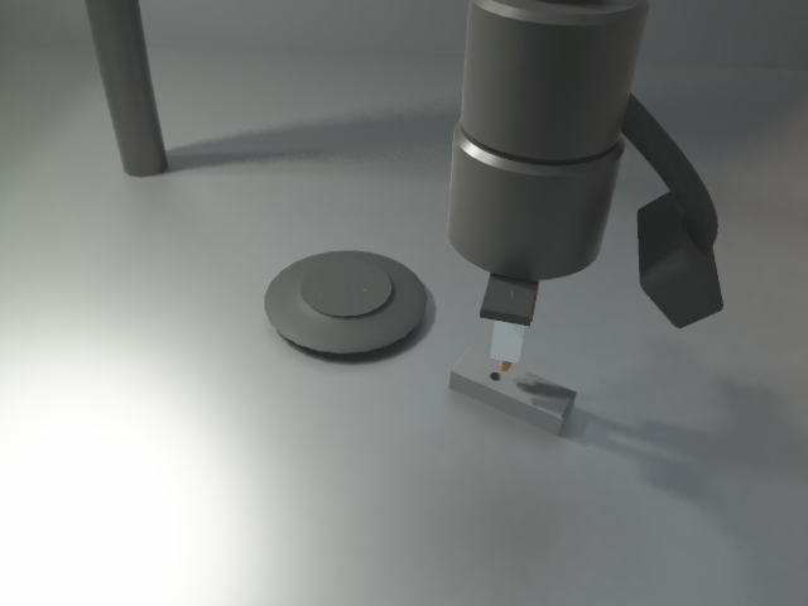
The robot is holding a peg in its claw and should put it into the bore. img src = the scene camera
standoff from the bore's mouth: 10 mm
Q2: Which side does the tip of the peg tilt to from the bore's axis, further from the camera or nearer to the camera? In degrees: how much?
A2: Can't tell exactly from this view: somewhere between 28 degrees nearer and 8 degrees further. A closer look or another angle would help.
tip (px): (504, 368)
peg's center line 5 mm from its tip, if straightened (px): (505, 362)
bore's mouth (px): (495, 376)
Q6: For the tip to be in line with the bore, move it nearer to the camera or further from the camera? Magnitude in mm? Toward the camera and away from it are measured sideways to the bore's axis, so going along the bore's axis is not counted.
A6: further, 2 mm
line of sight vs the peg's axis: 44 degrees
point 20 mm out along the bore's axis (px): (499, 353)
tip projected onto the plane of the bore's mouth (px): (502, 380)
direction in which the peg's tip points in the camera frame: [-0.05, 0.75, 0.66]
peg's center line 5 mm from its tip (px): (505, 362)
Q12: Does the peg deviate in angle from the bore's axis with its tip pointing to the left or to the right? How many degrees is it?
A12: Can't tell exactly from this view: somewhere between 12 degrees left and 18 degrees right. I'd look again from closer, or from another side.
